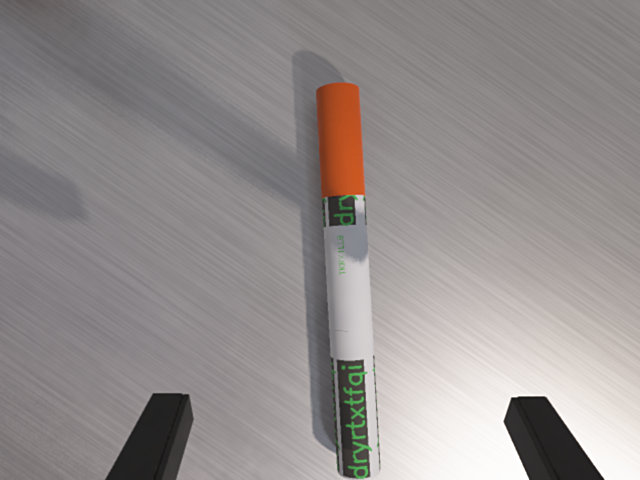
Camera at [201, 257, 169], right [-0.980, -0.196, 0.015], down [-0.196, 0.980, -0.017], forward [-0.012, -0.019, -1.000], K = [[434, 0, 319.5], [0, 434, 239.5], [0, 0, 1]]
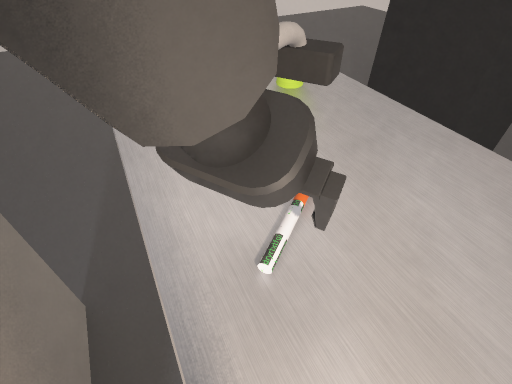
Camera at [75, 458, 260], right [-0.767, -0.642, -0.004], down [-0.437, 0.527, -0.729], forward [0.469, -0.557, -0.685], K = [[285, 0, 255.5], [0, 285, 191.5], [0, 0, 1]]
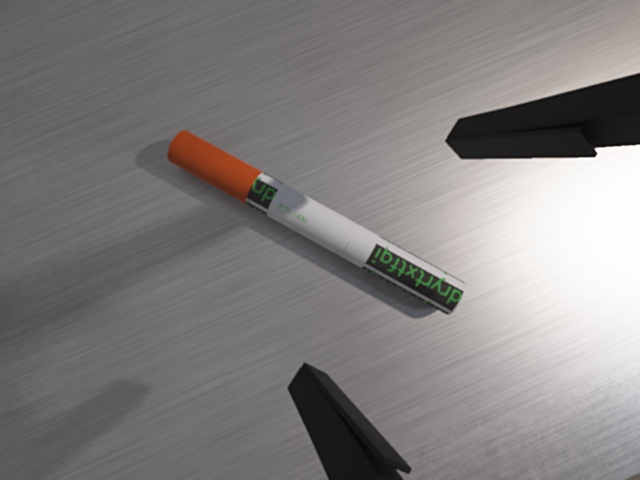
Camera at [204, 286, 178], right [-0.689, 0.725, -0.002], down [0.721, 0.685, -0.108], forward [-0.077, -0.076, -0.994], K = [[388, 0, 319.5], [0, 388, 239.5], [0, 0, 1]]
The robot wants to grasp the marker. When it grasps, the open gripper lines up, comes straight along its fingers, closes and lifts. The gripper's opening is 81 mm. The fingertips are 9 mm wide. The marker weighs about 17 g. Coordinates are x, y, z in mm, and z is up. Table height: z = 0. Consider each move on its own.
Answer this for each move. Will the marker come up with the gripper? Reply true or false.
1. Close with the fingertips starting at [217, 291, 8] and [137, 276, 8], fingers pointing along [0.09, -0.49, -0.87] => true
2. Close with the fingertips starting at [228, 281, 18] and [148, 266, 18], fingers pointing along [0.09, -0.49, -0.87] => false
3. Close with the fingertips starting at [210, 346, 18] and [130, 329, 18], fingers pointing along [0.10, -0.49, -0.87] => false
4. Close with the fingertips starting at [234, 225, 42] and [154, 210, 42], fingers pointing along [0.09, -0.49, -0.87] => false
